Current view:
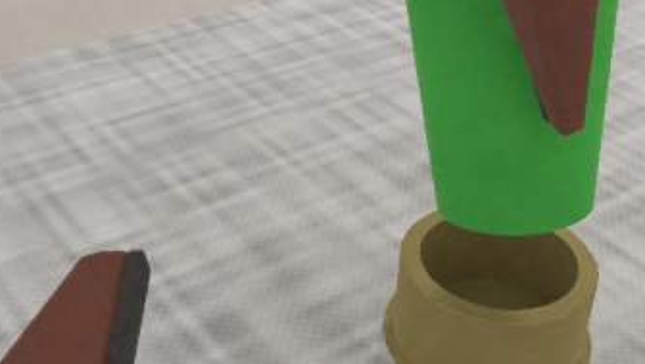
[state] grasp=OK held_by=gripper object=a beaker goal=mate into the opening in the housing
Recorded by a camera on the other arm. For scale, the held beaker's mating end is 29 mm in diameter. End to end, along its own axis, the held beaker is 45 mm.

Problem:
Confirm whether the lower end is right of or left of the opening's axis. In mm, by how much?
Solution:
Right, 1.2 mm
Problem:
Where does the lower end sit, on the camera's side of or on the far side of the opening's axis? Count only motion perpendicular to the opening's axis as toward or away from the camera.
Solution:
Camera's side
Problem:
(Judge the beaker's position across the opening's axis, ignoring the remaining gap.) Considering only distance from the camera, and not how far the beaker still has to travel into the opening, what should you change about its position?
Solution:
Move it farther from the camera
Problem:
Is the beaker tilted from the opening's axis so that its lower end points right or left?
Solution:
Right
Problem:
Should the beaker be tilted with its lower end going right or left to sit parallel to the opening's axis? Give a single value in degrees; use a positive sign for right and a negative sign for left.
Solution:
-9.6
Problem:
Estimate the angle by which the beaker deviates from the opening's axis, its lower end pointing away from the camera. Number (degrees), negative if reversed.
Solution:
-9.7
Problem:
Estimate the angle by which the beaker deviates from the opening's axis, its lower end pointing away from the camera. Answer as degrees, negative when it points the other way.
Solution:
-9.7
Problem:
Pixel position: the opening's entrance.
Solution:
(498, 257)
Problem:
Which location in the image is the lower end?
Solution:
(514, 202)
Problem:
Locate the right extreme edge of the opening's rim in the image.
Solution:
(578, 272)
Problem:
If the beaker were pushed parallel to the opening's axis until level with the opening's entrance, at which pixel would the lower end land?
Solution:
(503, 265)
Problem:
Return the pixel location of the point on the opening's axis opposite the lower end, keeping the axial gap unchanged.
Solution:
(509, 194)
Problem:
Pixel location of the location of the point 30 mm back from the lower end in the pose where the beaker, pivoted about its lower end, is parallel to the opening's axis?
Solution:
(538, 58)
